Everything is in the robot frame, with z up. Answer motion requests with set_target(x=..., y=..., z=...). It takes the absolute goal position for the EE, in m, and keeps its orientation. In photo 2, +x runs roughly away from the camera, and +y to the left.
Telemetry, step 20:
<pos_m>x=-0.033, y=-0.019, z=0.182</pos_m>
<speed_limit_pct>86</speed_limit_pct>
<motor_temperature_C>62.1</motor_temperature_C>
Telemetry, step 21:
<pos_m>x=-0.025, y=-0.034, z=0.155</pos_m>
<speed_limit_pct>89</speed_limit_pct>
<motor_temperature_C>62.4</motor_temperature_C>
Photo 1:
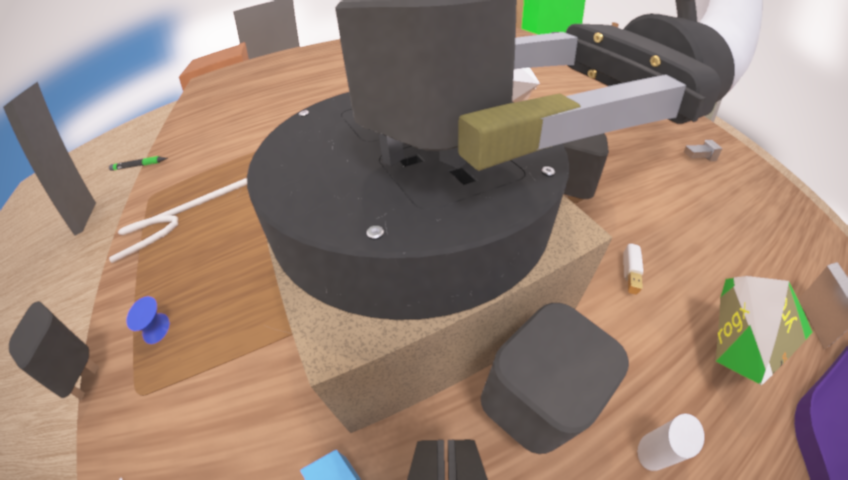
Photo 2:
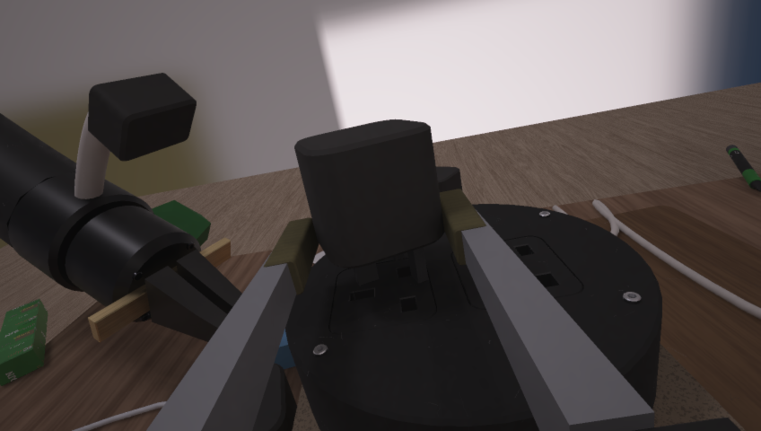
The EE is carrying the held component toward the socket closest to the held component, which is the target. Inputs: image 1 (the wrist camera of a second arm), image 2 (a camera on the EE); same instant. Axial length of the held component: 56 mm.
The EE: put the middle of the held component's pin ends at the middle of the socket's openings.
set_target(x=-0.030, y=-0.032, z=0.152)
